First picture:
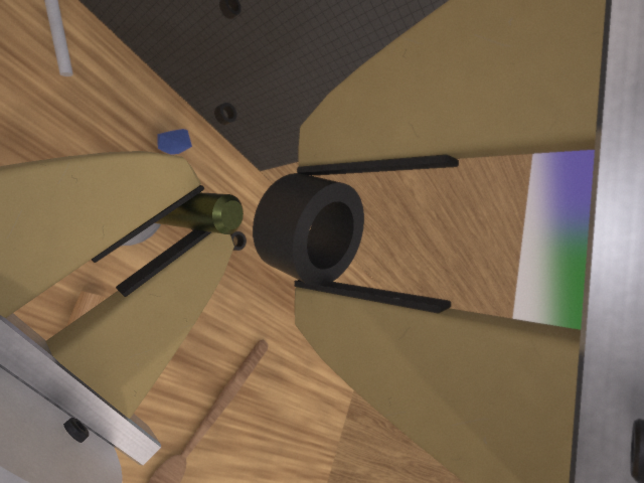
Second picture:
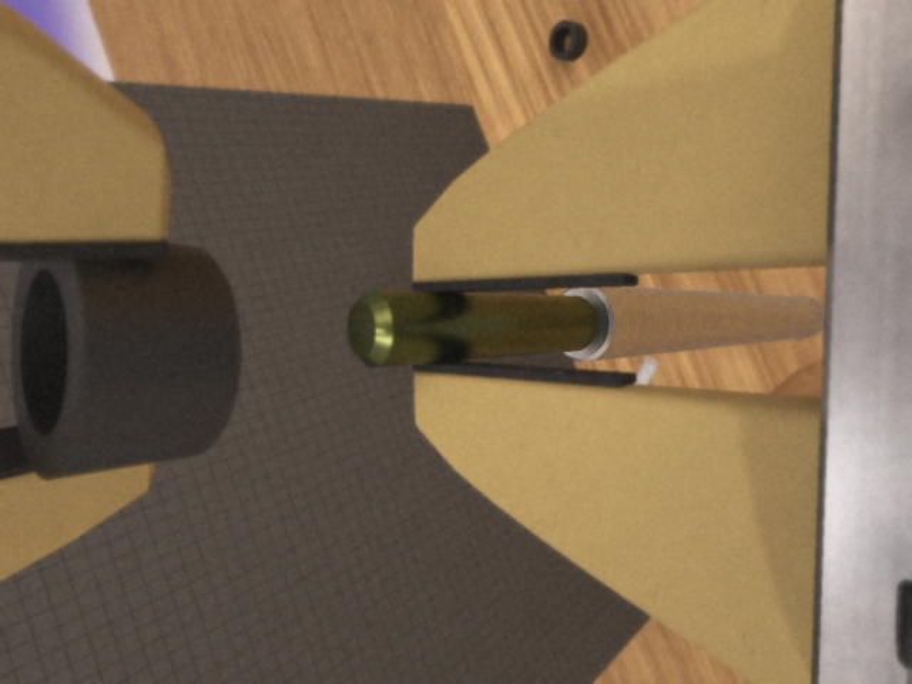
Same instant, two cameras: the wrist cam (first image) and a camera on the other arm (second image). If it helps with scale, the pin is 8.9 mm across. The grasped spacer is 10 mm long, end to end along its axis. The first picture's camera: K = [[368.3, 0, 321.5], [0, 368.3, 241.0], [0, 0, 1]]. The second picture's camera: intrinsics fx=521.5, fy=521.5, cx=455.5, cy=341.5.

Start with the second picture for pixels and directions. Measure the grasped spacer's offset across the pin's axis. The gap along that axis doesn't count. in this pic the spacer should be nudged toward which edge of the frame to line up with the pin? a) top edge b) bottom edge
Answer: a
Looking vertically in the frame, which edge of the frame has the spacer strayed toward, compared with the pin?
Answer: The bottom edge
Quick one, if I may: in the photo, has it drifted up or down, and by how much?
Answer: Down, 1.5 mm
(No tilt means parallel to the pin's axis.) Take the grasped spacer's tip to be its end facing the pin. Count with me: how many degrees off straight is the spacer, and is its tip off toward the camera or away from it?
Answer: 11 degrees, away from the camera.
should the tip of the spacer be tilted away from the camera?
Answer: no
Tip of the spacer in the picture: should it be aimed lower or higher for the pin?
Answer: higher
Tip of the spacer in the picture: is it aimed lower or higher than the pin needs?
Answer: lower
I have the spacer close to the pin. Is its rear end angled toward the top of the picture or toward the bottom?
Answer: Top
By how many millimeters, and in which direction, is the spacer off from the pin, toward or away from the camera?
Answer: 1.5 mm toward the camera
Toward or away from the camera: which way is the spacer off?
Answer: Toward the camera
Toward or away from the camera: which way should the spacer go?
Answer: Away from the camera
